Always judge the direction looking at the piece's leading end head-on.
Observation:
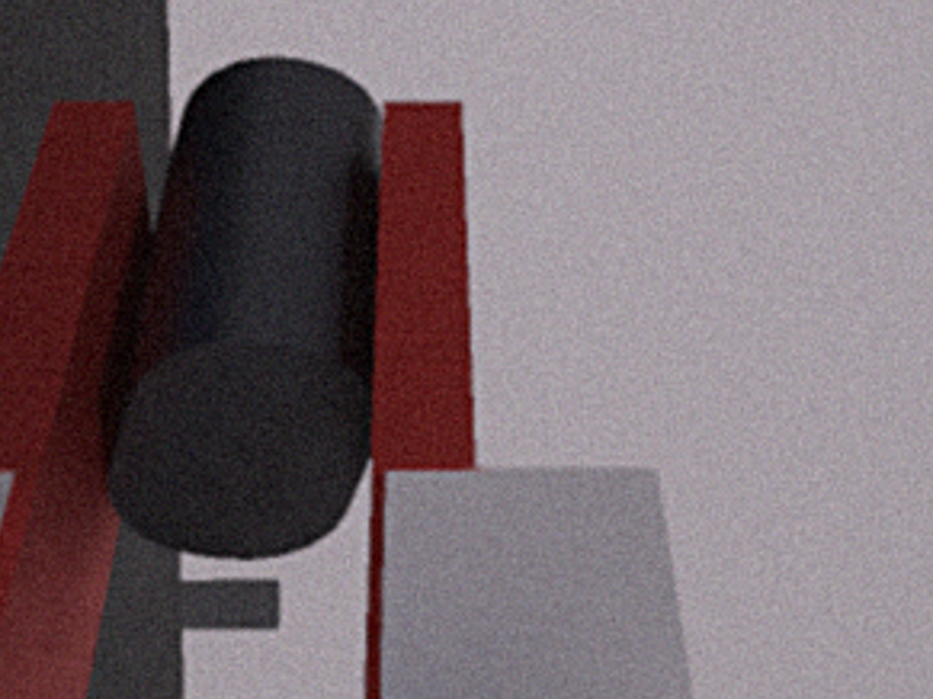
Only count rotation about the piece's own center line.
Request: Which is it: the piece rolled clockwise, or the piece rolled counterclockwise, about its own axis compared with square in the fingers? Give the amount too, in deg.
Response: 17° counterclockwise
